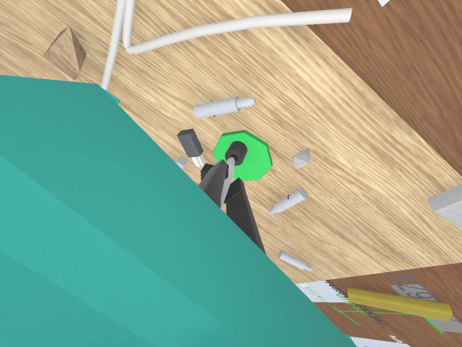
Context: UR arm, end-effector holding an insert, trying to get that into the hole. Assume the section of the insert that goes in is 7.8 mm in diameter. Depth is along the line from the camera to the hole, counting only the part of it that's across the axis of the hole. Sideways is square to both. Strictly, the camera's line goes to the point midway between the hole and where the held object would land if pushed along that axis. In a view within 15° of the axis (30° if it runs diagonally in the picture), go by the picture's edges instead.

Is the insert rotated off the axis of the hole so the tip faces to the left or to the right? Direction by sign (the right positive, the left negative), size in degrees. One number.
-5
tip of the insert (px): (232, 158)
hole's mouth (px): (233, 158)
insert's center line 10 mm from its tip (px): (229, 165)
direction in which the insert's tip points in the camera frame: [0.25, -0.71, 0.66]
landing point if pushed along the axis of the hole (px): (232, 158)
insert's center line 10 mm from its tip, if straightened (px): (229, 165)
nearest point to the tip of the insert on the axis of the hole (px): (233, 158)
